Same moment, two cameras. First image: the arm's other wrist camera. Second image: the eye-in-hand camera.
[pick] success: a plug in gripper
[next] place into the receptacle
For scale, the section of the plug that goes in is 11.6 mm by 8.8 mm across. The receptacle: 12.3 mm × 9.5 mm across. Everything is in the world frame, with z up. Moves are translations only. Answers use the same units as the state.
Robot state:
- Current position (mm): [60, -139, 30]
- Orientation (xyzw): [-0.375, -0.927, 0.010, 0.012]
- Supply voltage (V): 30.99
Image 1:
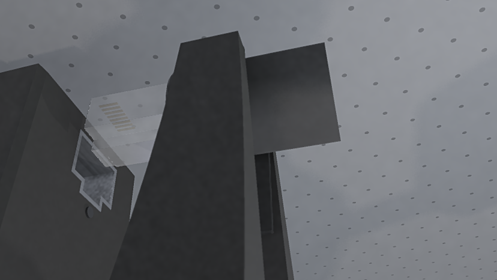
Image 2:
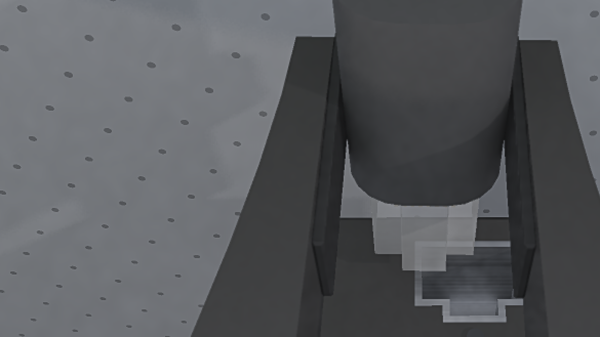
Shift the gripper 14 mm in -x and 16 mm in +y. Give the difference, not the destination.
[-14, 16, 0]
